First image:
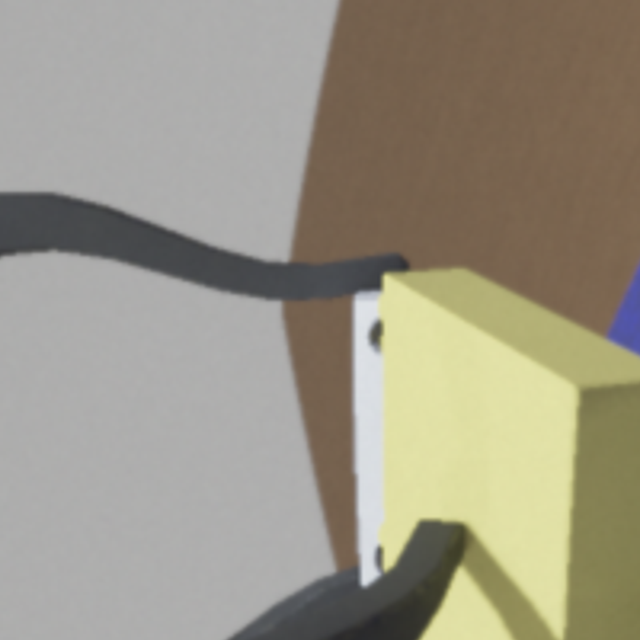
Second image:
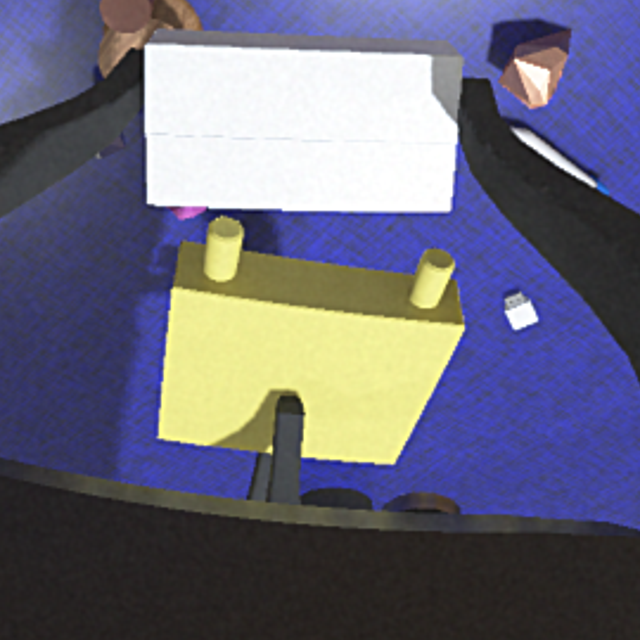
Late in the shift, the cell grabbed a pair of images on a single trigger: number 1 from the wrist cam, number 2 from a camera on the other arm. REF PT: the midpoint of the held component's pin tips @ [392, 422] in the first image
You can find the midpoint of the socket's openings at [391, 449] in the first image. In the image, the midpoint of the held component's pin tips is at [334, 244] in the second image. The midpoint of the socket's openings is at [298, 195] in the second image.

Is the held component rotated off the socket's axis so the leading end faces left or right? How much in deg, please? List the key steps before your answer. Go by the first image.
Leading end at [392, 422]
50 mm back along its center line: [521, 533]
If it were straight, that would be at [405, 494]
The difference has a component of 115.6 px right
At about 7.06 px/mm, that's 115.6 / 7.06 = 16.4 mm
Its back end leans asin(16.4 / 50) = 19° that way, so its leading end points left
=> Left, 19°
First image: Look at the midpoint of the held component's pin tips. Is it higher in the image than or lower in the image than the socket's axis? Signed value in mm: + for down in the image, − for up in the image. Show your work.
Leading end at [392, 422], socket at [391, 449]
Gap along the axis ≈ 10.4 mm
Pushed straight in, it lands at [390, 411]
Its miss has a component of 38.1 px up in the image
Scale that way ≈ 5.18 px/mm
Offset = 38.1 / 5.18 = 7.4 mm
=> -7.4
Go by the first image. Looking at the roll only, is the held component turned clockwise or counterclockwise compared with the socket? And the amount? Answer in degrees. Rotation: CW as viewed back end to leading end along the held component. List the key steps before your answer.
Across its leading end, its midline runs from [393, 547] to [394, 286]
Matched to the socket, that would run from [391, 547] to [396, 286]
So it's rolled about 1° counterclockwise
=> Counterclockwise, 1°
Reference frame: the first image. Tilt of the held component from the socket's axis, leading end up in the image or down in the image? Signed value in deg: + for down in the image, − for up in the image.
-10
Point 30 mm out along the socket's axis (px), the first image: [397, 489]
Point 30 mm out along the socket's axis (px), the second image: [296, 327]
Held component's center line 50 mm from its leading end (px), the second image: [292, 384]
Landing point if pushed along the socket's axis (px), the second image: [336, 196]
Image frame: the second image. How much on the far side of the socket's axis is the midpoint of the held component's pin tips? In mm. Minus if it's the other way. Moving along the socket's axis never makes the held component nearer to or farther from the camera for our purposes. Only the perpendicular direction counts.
0.5
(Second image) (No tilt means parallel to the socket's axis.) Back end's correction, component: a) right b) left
a
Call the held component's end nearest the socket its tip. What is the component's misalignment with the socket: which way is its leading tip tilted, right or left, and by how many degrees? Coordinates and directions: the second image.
Right, 10 degrees
